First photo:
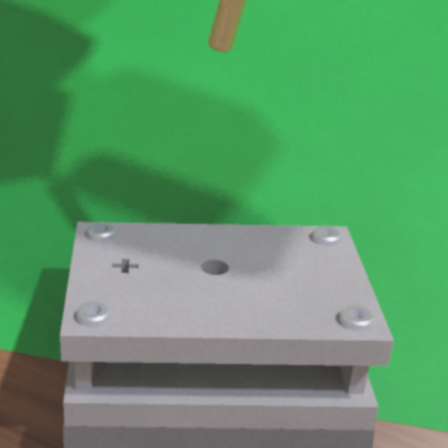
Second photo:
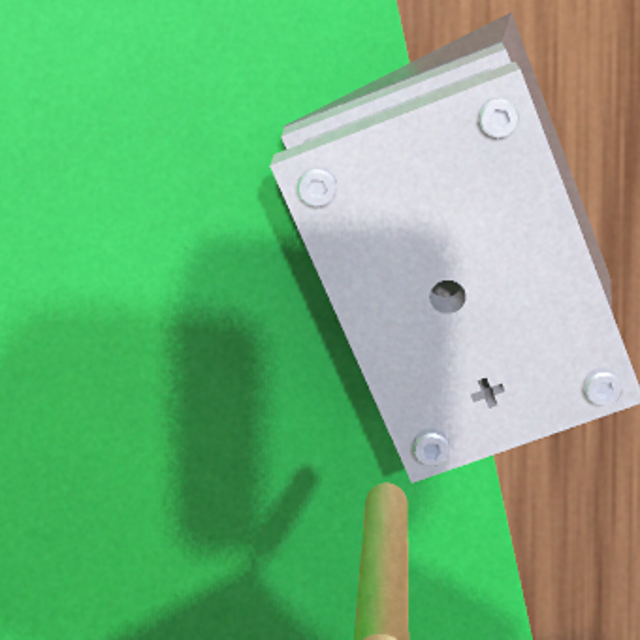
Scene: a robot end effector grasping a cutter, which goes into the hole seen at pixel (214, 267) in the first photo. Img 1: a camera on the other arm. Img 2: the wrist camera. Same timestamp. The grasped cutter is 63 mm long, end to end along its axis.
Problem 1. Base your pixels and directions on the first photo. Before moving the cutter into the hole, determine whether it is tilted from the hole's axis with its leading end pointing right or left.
left
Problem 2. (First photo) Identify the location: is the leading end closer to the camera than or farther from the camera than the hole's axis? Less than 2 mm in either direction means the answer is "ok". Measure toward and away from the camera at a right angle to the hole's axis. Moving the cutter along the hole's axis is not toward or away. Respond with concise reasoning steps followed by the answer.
The first photo: leading end at (219, 48), hole at (214, 267)
The second photo: leading end at (386, 502), hole at (447, 297)
Let g be the gap along the axis, d the offset away from the first photo's camera, and s the offset to the right in the first photo
s ≈ -2.1 mm
In the first photo it looks 40.4 mm out along the axis: 0.84 g + 0.54 d = 40.4
In the second photo it looks -10.5 mm across the axis (right is positive): -0.99 d - 0.12 s = -10.5
Solving: g = 41.1 mm, d = 10.9 mm
=> farther
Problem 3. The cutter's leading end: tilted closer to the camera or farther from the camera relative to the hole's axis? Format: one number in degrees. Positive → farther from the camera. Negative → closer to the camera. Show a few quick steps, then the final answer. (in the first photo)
If it were straight, the cutter would be seen about 73° from end-on
It's seen about 71° from end-on
Its rear end leans 73 - 71 = 2° closer to the camera, so its leading end points farther from the camera
=> +2
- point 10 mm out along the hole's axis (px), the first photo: (218, 223)
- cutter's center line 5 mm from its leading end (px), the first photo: (226, 22)
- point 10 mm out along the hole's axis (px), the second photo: (452, 328)
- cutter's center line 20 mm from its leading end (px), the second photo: (382, 607)
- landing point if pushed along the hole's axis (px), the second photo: (384, 326)
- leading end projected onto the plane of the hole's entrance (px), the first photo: (206, 239)
